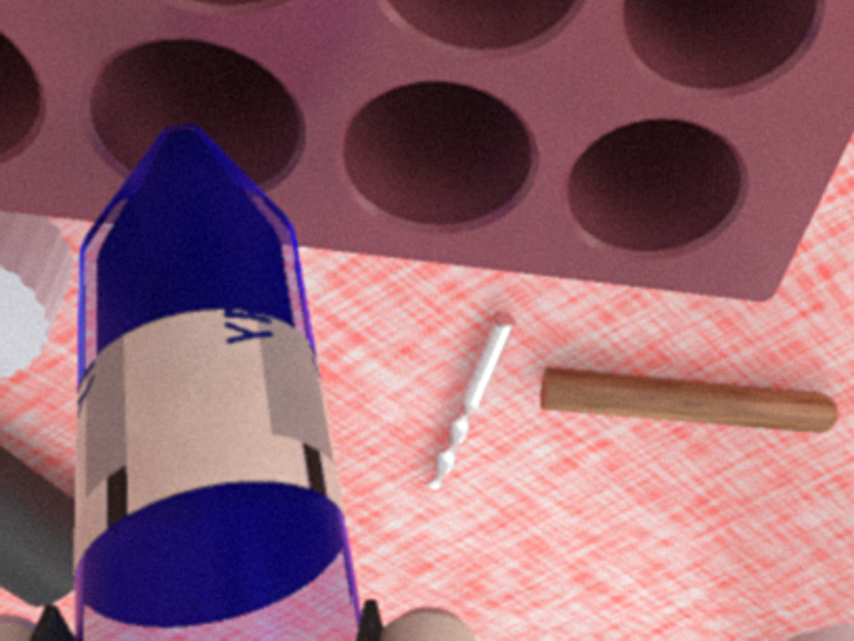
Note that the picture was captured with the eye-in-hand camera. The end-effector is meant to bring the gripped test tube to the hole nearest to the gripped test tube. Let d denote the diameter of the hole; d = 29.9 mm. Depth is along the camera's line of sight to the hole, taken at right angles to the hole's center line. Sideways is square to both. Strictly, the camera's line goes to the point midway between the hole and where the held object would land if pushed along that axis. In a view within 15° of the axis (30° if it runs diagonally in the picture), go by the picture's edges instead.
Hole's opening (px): (195, 125)
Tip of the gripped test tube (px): (182, 140)
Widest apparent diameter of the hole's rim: 214 px
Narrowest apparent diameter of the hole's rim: 152 px
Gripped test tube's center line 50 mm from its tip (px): (204, 403)
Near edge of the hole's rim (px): (221, 50)
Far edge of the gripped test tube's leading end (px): (176, 157)
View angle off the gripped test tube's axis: 40°
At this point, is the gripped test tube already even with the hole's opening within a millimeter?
Yes
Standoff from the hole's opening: 1 mm
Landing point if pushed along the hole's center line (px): (183, 136)
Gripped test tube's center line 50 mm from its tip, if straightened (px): (92, 404)
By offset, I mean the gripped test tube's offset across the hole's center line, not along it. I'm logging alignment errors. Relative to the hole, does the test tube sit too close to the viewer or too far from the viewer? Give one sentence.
It sits too far from the viewer.
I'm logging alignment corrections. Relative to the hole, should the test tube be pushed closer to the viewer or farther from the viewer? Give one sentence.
It should be pushed closer to the viewer.
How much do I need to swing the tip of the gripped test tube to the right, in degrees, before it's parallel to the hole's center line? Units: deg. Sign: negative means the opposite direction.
14
